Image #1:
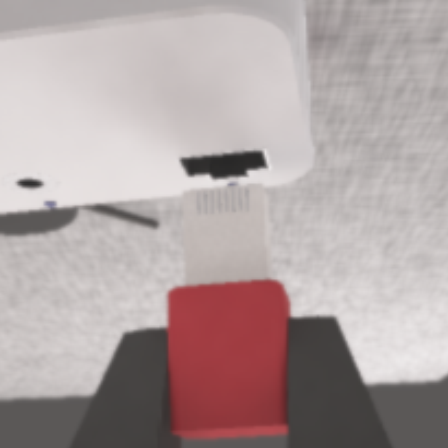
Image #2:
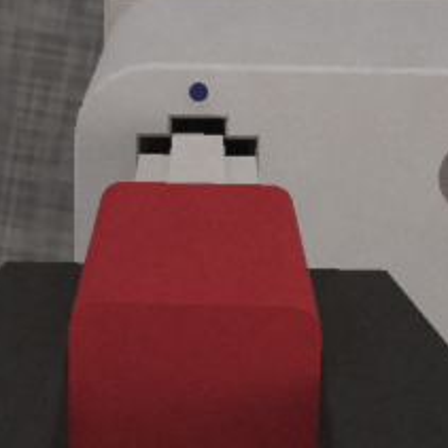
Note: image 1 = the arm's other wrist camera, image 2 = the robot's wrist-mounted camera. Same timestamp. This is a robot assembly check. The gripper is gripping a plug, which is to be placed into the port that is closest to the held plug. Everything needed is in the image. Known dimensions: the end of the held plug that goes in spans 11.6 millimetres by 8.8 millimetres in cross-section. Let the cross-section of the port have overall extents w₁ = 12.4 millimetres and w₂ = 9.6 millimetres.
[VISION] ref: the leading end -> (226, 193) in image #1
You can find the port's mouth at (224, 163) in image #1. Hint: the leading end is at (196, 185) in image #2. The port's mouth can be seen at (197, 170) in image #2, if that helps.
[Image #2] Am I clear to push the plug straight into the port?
Yes. It's lined up and straight, so guide it straight in.
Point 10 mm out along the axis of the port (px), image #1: (227, 228)
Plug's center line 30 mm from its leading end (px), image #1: (234, 398)
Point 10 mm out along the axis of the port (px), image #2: (196, 211)
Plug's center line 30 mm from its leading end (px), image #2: (194, 360)
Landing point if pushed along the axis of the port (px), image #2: (197, 167)
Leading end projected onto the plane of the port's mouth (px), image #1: (224, 164)
